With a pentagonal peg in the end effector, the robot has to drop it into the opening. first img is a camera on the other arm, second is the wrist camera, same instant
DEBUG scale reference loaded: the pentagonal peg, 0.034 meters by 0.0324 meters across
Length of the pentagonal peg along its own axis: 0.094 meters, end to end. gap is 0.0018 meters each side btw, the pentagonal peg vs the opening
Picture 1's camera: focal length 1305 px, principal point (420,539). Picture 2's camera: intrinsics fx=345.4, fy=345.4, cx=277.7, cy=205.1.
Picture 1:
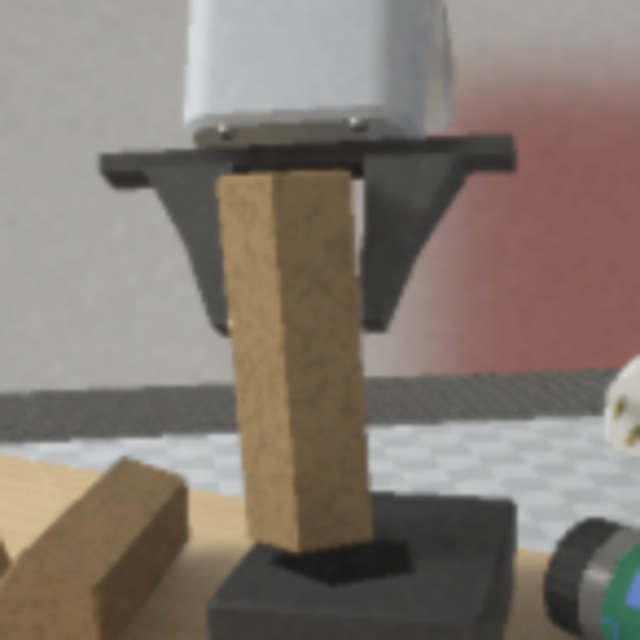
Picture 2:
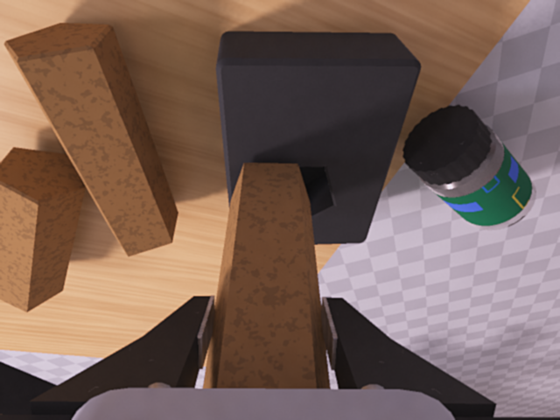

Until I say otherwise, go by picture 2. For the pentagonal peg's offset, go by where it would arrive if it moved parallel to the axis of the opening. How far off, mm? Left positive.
9.6 mm

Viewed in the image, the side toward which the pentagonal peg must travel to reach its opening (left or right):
Right

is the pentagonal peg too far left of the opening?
yes

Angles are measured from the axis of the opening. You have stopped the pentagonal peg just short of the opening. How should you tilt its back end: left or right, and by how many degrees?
Right, 3°

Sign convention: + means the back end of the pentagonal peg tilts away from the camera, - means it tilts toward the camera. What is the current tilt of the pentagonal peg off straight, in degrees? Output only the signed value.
-3

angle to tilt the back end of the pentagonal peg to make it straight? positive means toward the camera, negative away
-3°

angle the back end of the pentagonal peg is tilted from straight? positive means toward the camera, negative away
+3°

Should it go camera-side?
No.

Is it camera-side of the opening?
Yes.
